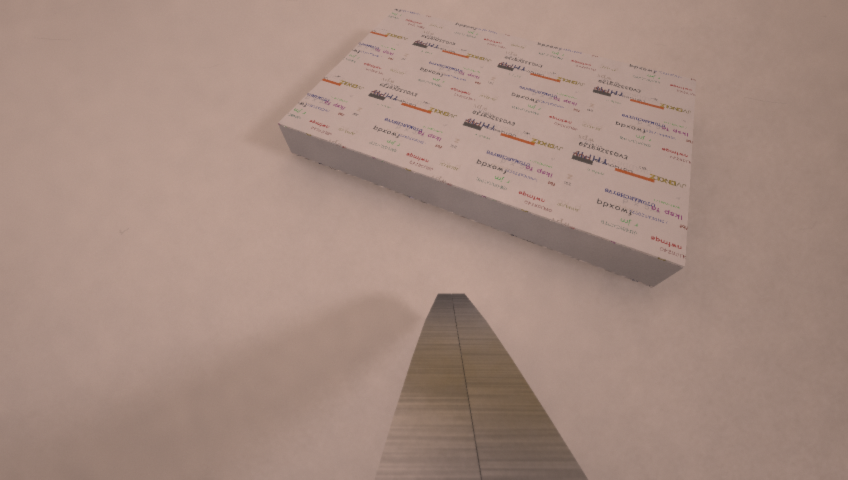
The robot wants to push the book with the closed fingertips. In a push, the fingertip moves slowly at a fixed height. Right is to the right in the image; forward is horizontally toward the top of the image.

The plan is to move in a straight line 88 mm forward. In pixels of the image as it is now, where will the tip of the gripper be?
(443, 137)

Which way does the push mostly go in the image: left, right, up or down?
up

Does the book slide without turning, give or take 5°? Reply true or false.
false

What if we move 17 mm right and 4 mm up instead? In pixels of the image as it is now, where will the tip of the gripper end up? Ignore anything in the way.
(497, 302)

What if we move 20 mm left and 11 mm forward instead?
(396, 277)
